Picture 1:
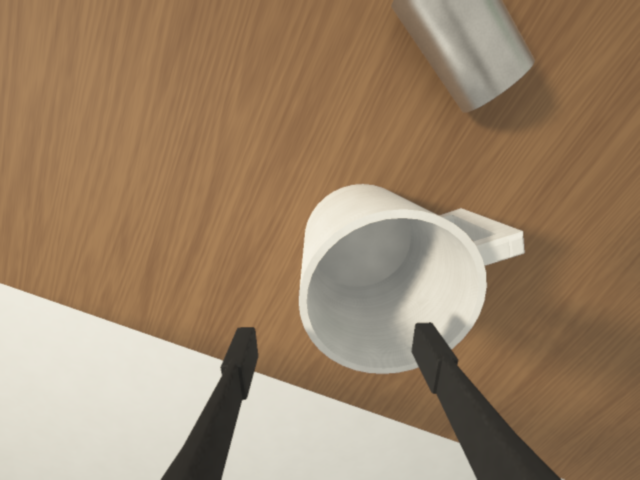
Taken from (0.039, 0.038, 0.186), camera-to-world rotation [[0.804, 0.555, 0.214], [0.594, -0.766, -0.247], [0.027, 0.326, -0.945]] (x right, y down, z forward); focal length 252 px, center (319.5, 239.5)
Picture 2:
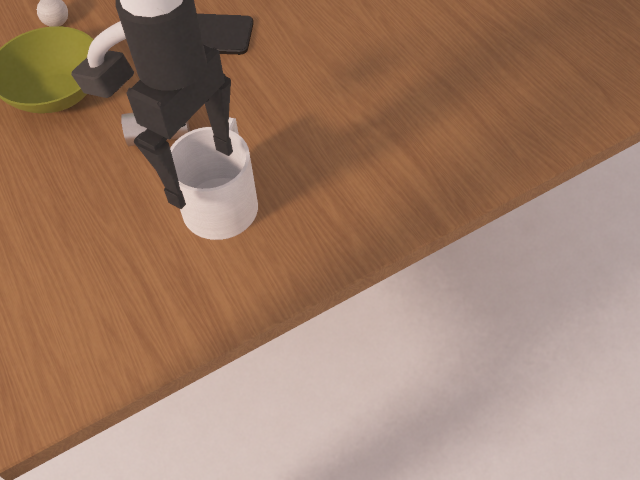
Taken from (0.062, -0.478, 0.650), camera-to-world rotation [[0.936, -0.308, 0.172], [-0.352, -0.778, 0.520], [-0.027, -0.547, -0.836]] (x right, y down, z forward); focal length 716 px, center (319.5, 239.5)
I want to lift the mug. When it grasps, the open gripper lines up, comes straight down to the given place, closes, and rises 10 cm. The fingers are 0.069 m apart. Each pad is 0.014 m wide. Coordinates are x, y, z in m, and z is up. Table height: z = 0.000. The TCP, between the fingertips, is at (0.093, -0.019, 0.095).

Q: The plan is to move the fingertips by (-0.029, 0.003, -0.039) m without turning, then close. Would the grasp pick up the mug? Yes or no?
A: Yes
